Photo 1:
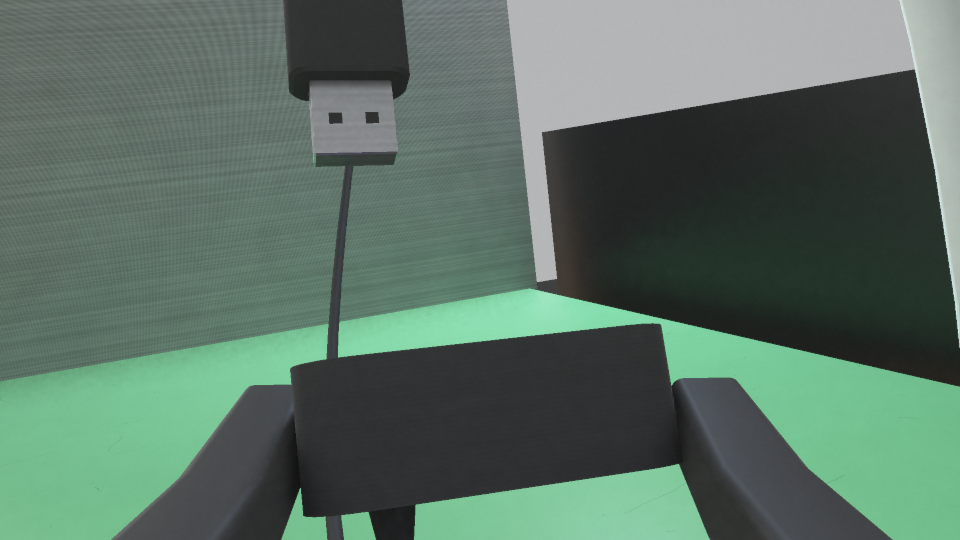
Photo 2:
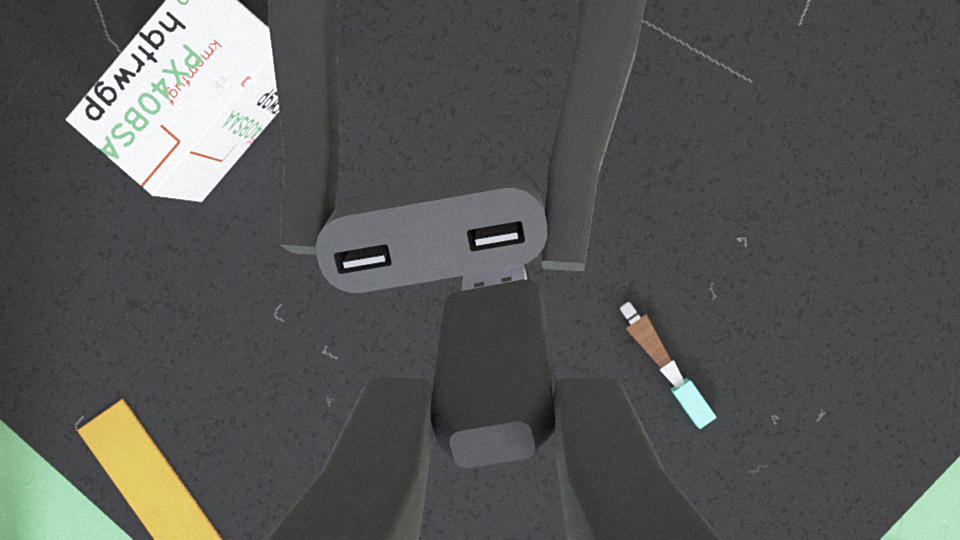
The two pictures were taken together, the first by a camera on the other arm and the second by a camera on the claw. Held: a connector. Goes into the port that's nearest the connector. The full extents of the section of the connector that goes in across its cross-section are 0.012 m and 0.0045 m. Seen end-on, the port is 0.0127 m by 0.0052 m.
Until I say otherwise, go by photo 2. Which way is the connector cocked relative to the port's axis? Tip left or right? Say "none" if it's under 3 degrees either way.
none
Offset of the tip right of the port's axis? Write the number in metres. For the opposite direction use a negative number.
0.000
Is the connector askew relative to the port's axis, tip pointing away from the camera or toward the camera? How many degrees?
6 degrees toward
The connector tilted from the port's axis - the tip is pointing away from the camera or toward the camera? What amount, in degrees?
6 degrees toward
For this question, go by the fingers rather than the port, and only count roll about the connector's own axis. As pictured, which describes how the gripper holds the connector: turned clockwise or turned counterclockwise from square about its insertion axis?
It's held turned counterclockwise from square.
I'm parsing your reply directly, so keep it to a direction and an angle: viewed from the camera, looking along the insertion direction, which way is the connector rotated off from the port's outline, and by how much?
counterclockwise 2°
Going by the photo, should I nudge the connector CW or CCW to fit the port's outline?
Nudge it 2° CW.
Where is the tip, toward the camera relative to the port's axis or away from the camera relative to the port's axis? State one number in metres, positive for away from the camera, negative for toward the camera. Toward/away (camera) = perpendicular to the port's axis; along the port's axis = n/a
0.000
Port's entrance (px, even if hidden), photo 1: (376, 359)
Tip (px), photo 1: (355, 160)
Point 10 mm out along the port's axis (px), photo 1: (368, 289)
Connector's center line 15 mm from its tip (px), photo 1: (348, 68)
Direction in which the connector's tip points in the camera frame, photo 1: [0.12, 0.96, -0.27]
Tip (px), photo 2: (495, 279)
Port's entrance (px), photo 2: (495, 236)
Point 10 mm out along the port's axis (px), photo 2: (496, 249)
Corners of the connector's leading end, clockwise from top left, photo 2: (462, 274), (523, 263), (528, 284), (467, 295)
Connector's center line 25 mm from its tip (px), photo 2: (494, 344)
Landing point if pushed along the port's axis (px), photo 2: (495, 236)
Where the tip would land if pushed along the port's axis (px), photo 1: (377, 359)
